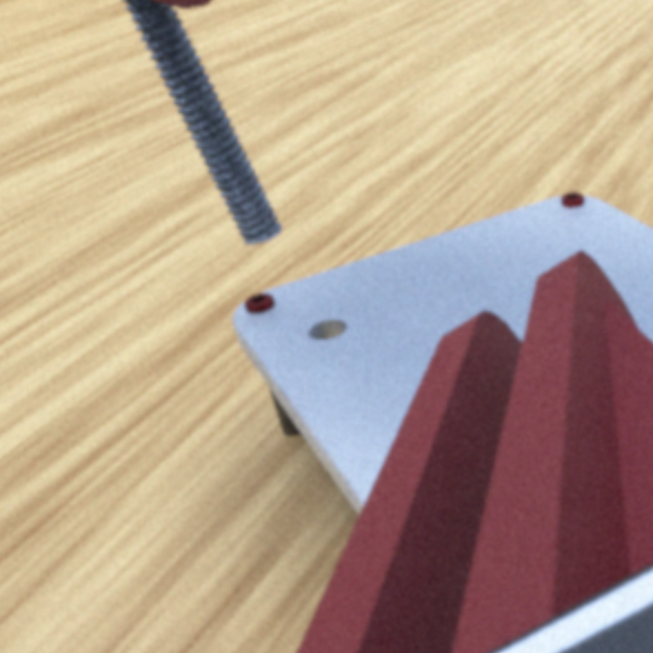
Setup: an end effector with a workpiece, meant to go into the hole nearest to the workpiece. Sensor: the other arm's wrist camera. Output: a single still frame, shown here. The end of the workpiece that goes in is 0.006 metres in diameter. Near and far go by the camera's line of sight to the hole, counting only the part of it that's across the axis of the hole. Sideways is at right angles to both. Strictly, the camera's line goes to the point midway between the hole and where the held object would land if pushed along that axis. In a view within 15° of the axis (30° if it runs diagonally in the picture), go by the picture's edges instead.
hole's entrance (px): [327, 329]
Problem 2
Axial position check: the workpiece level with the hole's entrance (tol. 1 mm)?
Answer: no
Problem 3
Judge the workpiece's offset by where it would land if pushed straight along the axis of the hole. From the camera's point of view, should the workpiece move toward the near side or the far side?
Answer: Toward the far side.
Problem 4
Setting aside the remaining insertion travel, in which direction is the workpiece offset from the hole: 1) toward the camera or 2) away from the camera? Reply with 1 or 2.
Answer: 1
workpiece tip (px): [264, 236]
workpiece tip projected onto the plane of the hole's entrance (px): [295, 350]
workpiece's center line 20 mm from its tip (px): [199, 106]
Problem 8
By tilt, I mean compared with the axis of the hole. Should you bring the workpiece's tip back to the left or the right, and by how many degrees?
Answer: The left, 10°
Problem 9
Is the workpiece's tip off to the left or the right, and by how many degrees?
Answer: The right, 10°
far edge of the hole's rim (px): [325, 320]
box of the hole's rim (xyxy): [307, 319, 347, 340]
